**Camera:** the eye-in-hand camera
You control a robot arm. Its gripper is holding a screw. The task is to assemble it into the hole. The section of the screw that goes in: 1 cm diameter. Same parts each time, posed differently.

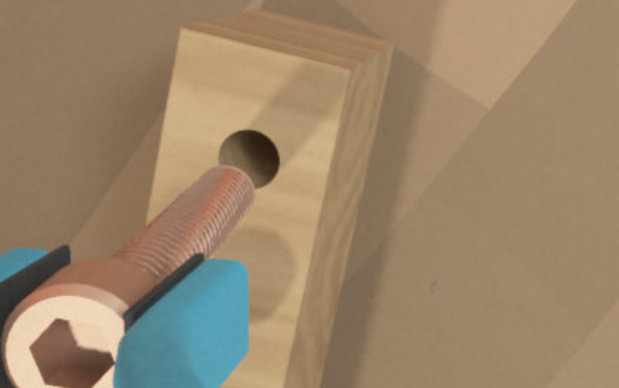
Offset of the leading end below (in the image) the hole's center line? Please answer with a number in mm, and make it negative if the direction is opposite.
2.9
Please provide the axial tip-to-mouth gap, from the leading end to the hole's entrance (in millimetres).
12.2 mm

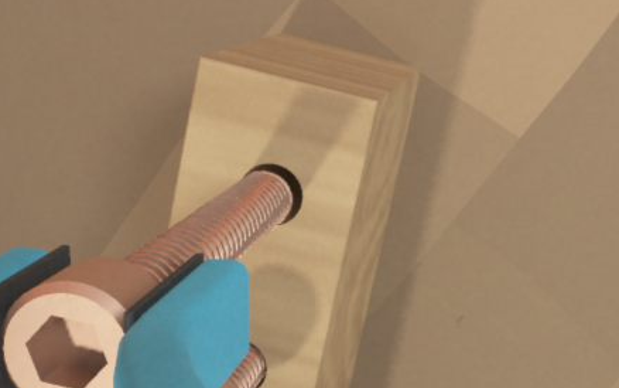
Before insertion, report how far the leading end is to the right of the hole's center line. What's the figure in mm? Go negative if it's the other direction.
-0.3
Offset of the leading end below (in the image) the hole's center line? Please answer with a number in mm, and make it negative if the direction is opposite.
0.0
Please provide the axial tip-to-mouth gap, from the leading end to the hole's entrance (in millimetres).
2.2 mm

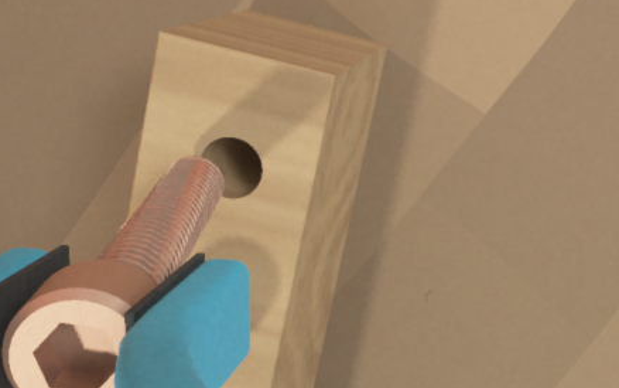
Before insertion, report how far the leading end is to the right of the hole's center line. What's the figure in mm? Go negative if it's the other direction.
-4.0
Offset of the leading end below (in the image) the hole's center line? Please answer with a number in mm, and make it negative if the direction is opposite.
1.1
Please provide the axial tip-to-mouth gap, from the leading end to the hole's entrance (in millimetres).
6.2 mm

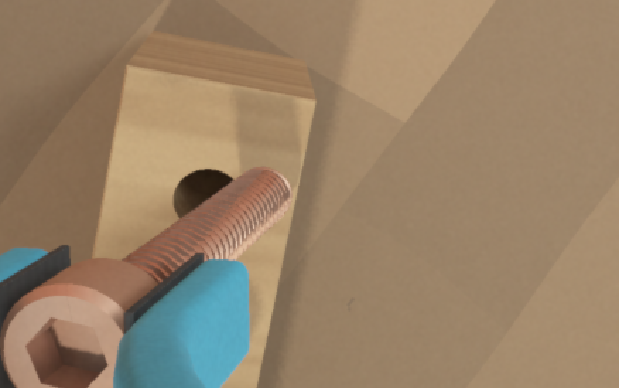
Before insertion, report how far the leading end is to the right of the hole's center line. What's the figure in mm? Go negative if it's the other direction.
9.3
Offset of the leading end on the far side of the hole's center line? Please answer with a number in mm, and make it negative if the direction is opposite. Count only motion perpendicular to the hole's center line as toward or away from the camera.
-2.9
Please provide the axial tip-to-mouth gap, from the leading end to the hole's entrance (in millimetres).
4.3 mm

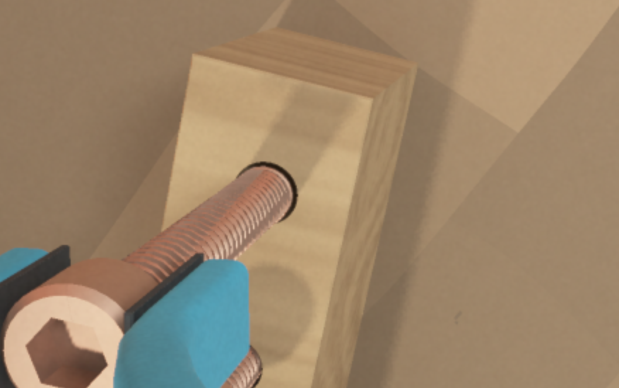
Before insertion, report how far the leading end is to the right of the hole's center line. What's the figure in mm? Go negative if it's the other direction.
0.0
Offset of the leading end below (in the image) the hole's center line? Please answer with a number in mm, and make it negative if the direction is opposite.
0.0
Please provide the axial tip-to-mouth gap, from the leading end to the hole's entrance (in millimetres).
0.2 mm
